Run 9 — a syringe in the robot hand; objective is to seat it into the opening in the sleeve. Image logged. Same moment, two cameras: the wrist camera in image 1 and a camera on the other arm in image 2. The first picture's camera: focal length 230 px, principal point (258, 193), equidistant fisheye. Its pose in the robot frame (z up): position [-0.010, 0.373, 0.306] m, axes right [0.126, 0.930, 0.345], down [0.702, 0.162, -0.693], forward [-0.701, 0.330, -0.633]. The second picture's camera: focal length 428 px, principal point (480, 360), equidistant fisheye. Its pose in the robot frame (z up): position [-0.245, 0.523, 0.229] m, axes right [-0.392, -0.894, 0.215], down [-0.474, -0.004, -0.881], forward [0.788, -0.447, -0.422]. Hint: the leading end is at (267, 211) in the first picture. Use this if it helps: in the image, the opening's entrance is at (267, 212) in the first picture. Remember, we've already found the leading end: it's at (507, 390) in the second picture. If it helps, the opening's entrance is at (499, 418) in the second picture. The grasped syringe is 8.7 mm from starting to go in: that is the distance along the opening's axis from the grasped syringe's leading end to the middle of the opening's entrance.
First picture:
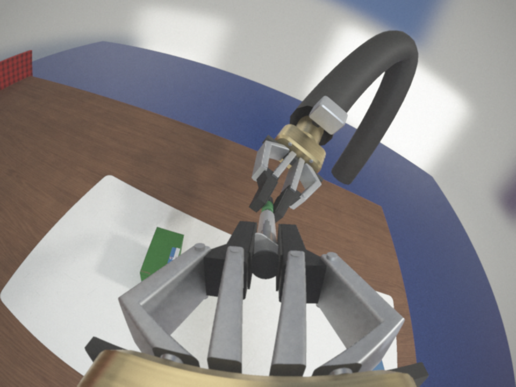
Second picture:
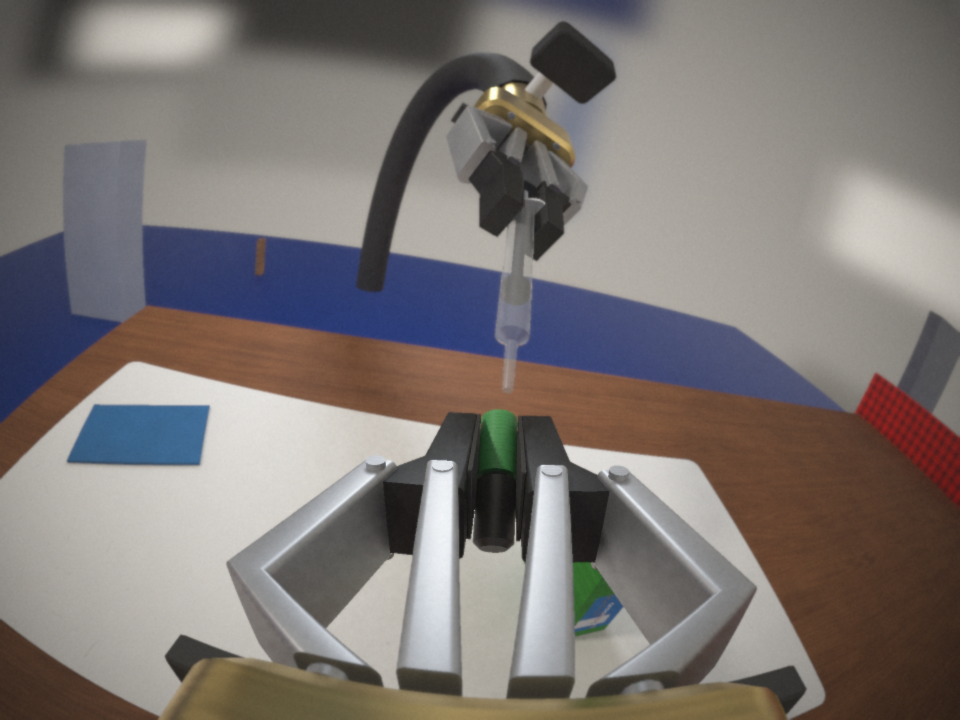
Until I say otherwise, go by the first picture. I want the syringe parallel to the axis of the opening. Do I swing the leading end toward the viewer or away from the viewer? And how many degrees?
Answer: 7° toward
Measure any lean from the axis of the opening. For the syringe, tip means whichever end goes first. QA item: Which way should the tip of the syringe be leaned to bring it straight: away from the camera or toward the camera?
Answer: The tip should be leaned 7° toward the camera.
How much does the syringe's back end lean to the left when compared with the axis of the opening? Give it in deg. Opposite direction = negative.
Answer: -1
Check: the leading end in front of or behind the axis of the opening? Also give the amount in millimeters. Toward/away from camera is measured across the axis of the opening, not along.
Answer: 4 mm in front
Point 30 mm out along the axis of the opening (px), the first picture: (266, 224)
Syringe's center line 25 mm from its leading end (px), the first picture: (267, 218)
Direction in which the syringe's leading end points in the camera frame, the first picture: [0.05, -0.14, 0.99]
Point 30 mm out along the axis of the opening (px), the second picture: (502, 347)
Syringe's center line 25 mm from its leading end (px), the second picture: (512, 329)
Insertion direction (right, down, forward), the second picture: [-0.06, 0.76, -0.64]
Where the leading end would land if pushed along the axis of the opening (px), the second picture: (506, 413)
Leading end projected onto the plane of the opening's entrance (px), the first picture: (267, 208)
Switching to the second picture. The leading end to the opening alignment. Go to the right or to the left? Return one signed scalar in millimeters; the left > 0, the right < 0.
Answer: 2
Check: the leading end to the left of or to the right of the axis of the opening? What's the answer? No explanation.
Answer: Right
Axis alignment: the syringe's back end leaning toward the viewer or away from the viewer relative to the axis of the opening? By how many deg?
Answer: 6° toward
